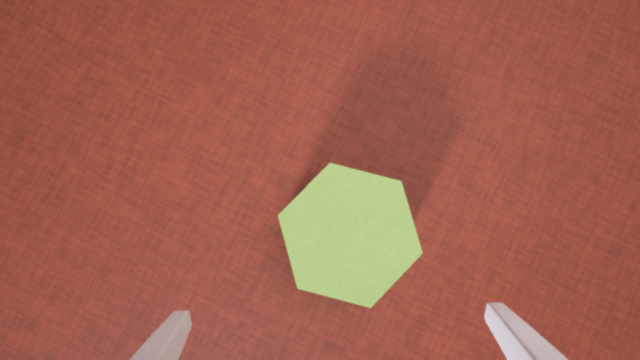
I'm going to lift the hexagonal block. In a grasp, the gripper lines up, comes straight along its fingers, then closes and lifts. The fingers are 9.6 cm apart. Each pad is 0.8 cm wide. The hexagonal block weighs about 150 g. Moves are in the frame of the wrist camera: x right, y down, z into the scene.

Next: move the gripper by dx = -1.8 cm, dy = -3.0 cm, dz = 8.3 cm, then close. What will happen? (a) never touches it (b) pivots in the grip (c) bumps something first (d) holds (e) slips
c

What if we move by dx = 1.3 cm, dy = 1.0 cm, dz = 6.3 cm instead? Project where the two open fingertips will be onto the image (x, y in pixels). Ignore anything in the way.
(264, 285) and (449, 280)

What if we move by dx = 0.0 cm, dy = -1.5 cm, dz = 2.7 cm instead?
(216, 252) and (451, 246)
